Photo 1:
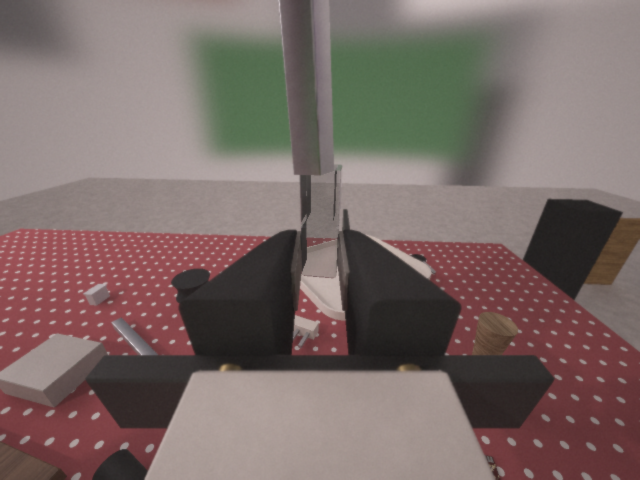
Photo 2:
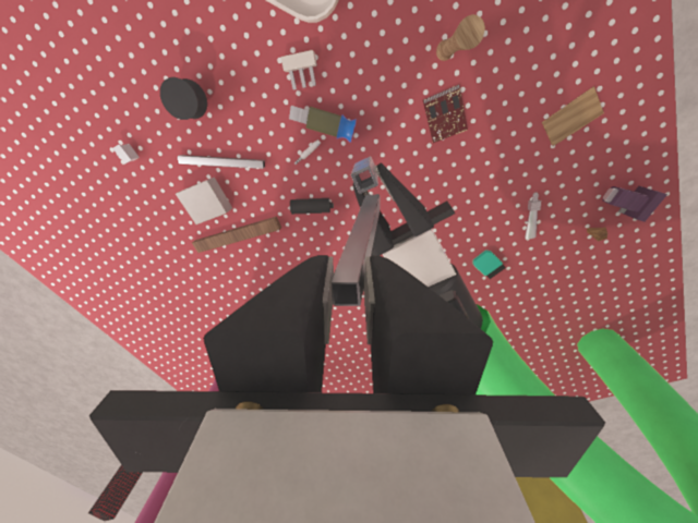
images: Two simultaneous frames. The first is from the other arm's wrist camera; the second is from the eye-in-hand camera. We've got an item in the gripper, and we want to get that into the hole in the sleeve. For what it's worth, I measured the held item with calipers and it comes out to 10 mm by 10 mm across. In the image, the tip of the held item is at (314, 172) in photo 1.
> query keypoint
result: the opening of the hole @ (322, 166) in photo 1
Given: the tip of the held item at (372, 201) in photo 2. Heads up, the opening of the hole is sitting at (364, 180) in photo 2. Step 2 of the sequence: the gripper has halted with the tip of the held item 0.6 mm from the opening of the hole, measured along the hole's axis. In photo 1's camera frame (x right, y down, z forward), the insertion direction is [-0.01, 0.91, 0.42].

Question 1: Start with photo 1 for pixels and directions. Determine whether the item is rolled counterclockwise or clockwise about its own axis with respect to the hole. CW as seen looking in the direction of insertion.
Clockwise
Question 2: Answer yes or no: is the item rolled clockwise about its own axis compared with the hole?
Yes
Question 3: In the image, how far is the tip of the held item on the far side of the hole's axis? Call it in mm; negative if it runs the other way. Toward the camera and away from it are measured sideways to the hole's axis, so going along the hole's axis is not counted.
-15.6
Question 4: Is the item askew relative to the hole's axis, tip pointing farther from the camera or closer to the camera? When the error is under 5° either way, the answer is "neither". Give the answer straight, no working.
neither
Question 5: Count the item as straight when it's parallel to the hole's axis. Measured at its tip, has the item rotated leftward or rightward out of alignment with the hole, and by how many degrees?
Rightward, 4°
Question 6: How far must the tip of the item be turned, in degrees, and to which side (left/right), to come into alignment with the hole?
4 degrees, left
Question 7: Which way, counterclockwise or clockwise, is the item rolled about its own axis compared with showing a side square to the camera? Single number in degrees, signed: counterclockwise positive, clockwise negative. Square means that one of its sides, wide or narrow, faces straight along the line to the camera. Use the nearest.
-29
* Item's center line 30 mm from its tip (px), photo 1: (307, 62)
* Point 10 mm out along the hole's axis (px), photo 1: (322, 138)
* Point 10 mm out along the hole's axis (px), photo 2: (364, 183)
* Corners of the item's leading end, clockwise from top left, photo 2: (365, 194), (379, 194), (380, 208), (366, 208)
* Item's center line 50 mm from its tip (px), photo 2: (365, 226)
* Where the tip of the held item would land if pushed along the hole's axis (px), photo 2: (372, 201)
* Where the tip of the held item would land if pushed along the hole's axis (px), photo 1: (314, 174)
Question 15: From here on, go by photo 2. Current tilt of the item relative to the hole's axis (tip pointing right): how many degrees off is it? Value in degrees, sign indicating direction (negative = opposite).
4
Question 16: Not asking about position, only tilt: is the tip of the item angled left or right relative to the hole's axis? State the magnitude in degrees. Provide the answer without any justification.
Right, 4°
